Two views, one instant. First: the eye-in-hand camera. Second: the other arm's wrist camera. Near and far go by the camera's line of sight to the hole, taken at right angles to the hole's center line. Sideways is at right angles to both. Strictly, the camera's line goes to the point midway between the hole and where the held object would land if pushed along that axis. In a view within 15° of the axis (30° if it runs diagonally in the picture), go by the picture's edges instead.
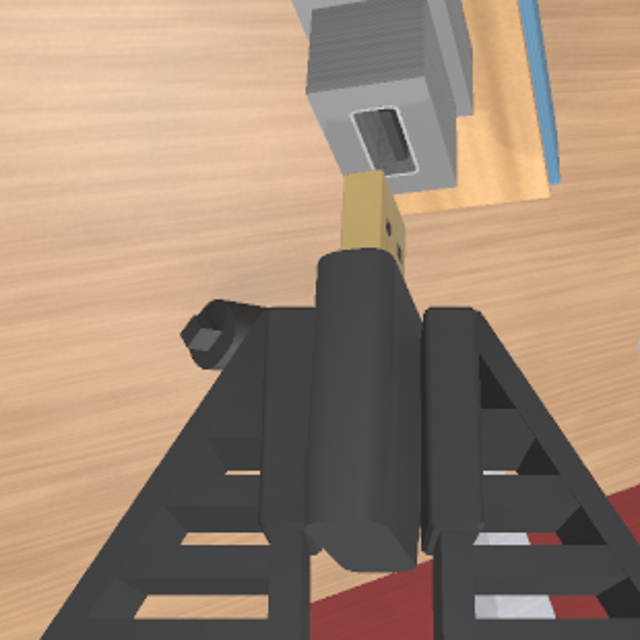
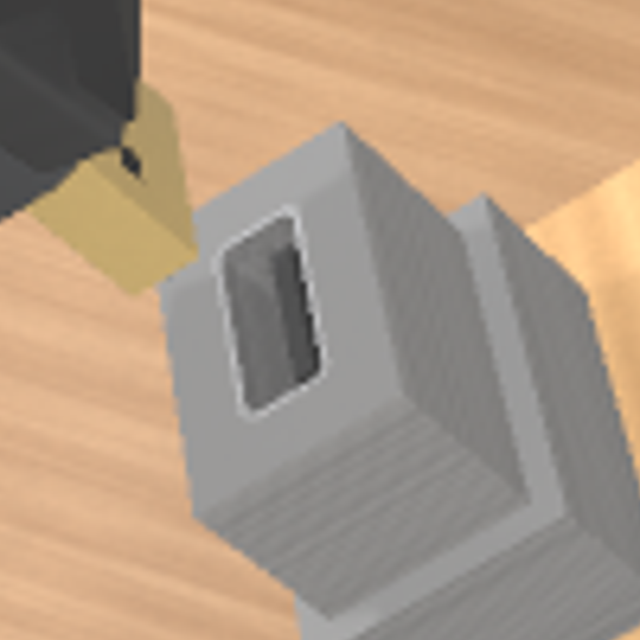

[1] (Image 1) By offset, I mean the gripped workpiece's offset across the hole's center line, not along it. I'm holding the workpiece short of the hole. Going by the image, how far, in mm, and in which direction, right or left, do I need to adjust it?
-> 0.9 mm, right

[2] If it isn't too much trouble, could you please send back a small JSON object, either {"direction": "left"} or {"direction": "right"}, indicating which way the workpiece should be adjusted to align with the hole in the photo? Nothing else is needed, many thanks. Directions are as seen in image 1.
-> {"direction": "right"}

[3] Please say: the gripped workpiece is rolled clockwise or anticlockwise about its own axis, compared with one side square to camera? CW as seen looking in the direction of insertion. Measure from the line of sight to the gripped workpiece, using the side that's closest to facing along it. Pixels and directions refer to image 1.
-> Anticlockwise

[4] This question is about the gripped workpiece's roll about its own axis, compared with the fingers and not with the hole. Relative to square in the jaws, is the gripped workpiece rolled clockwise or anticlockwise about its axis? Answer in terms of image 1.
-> Anticlockwise

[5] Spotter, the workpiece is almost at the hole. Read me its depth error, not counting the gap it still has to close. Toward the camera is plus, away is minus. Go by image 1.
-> +1.8 mm

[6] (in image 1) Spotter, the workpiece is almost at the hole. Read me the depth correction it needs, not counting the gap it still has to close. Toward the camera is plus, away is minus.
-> -1.8 mm
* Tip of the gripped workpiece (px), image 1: (376, 201)
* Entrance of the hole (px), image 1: (385, 143)
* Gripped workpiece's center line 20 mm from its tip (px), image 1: (370, 356)
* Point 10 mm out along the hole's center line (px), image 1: (383, 211)
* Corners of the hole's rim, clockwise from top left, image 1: (352, 113), (394, 107), (417, 171), (377, 176)
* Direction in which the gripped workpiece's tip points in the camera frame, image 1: [0.03, -0.88, 0.47]
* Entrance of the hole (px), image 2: (270, 311)
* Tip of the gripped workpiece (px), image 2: (155, 201)
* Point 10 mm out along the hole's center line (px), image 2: (163, 221)
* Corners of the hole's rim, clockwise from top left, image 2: (219, 253), (291, 209), (324, 372), (247, 418)
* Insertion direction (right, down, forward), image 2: [0.48, 0.57, 0.66]
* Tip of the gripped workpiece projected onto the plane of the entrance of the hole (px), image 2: (258, 289)
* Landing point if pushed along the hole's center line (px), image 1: (378, 133)

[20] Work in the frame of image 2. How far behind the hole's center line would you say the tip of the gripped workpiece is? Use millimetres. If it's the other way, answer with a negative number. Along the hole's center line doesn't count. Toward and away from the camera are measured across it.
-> 2.0

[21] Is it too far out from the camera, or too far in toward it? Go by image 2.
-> Too far out from the camera, 2.0 mm.
